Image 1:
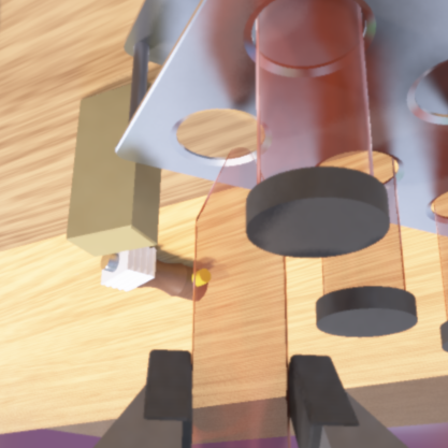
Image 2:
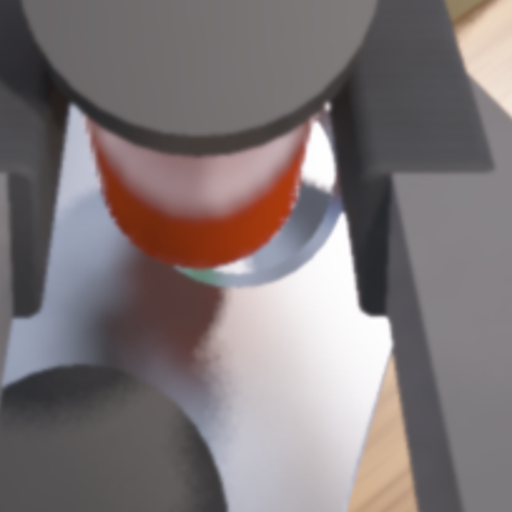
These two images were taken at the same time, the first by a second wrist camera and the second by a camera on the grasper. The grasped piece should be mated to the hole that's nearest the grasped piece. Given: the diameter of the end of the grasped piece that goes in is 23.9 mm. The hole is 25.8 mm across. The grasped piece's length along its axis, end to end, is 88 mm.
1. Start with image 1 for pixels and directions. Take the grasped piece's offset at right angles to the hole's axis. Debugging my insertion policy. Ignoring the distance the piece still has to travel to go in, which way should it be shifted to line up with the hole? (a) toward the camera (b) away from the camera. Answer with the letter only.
b
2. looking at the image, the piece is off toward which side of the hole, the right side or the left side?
the right side
